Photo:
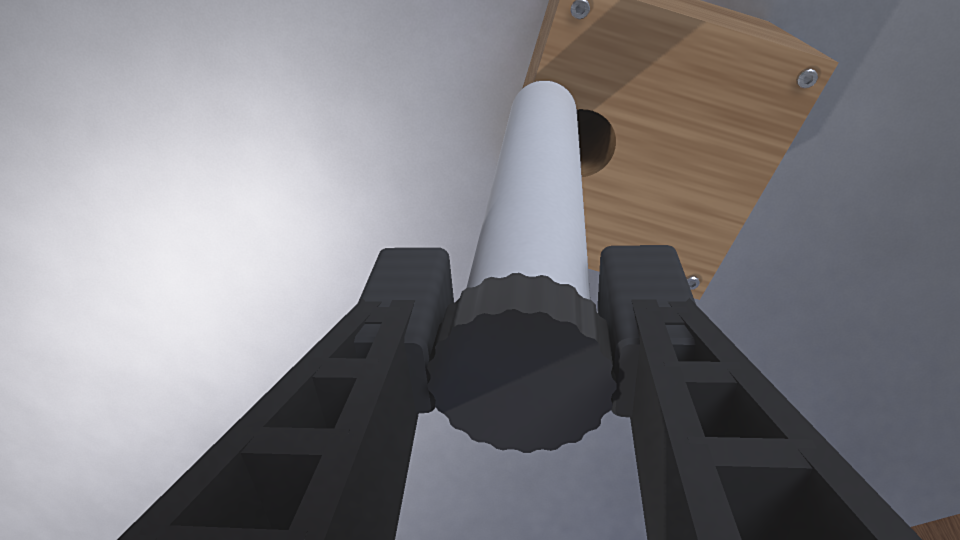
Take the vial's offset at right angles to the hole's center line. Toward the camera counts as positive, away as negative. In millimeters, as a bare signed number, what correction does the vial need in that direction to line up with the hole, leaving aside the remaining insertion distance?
-11
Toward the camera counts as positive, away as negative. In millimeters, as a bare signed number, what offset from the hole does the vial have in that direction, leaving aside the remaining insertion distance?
11
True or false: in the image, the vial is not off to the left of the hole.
False
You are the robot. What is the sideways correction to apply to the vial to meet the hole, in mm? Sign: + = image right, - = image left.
+9 mm
